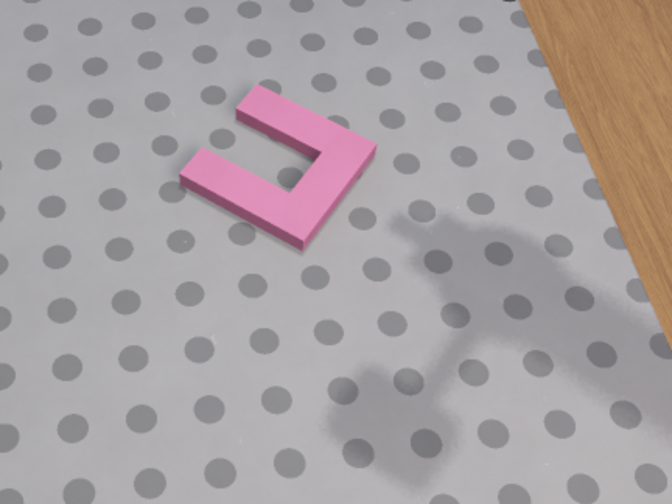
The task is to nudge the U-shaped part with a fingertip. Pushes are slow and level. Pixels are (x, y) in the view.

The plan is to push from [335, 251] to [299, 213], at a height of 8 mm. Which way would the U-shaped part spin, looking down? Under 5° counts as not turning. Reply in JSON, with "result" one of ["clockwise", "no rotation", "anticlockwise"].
{"result": "clockwise"}
